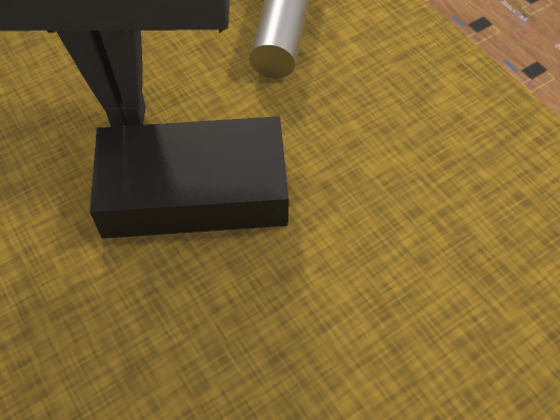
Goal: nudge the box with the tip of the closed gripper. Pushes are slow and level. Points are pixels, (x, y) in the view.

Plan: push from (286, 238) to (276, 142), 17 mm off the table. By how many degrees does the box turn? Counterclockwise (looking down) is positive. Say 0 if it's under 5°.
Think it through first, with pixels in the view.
In the view, it goes mostly up.
The center of mass is at (192, 176).
The push's line passes right of the center of mass.
Pushing up, right of the center of mass, turns it counterclockwise.
Answer: 42
